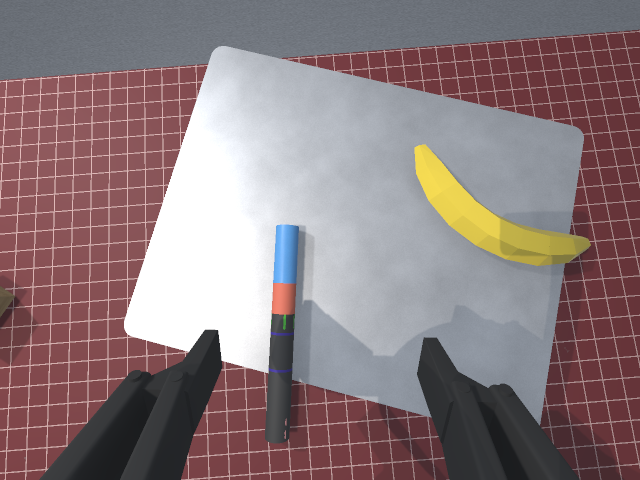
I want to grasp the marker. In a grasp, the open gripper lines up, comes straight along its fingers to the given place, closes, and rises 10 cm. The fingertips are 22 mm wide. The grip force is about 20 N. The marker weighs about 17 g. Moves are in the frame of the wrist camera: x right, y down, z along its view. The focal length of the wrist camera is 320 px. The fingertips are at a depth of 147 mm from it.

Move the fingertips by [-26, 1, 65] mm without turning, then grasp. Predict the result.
It's held firmly, and lifts cleanly.

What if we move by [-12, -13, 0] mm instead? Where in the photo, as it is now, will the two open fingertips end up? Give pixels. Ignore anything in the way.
[194, 322] and [393, 329]

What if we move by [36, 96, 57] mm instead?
[304, 468] and [448, 473]

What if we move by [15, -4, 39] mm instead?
[266, 318] and [424, 324]

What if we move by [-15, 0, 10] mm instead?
[196, 342] and [383, 348]
